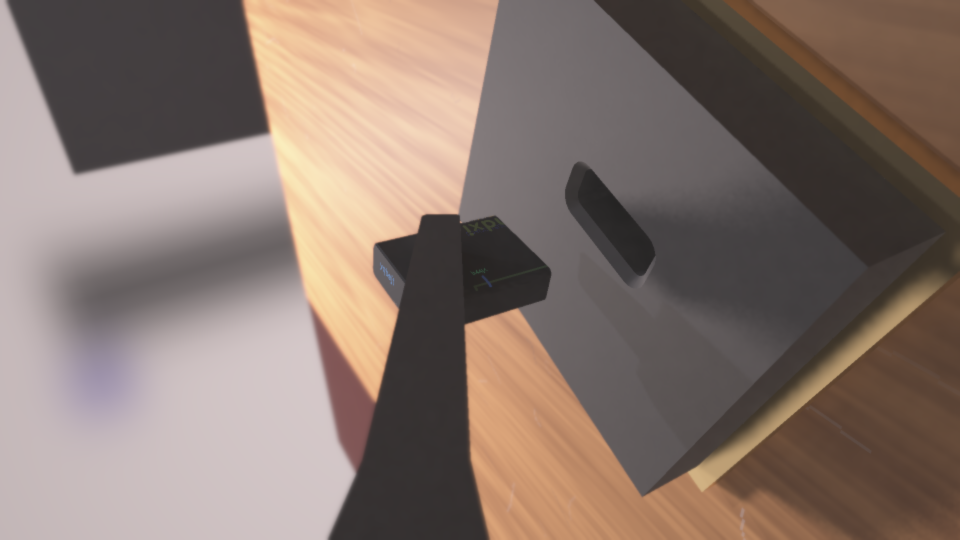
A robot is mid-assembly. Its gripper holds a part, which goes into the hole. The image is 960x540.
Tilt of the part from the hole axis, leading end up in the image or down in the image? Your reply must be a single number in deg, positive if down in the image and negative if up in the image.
3.0
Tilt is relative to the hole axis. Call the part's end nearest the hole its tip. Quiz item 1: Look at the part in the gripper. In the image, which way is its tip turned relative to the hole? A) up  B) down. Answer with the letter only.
B
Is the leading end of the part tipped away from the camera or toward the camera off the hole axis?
Away
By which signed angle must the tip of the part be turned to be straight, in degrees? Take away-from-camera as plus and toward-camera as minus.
-4.3°
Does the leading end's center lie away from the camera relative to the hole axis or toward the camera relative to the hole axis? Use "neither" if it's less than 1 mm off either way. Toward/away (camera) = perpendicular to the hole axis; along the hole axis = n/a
Away
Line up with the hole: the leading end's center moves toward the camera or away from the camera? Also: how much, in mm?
Toward, 16.2 mm
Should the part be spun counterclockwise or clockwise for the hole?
Clockwise
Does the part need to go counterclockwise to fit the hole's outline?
No
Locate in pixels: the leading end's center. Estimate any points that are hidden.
[519, 256]
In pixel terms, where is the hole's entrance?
[606, 224]
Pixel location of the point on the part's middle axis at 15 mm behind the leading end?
[459, 272]
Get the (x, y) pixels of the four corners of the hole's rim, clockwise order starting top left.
[580, 166], [651, 251], [633, 283], [568, 200]
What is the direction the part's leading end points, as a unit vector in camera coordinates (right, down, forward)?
[0.85, -0.23, 0.47]
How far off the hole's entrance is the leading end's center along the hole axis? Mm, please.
12.7 mm
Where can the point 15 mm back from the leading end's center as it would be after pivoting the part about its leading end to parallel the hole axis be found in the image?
[458, 276]
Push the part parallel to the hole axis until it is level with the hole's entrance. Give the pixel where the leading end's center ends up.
[567, 240]
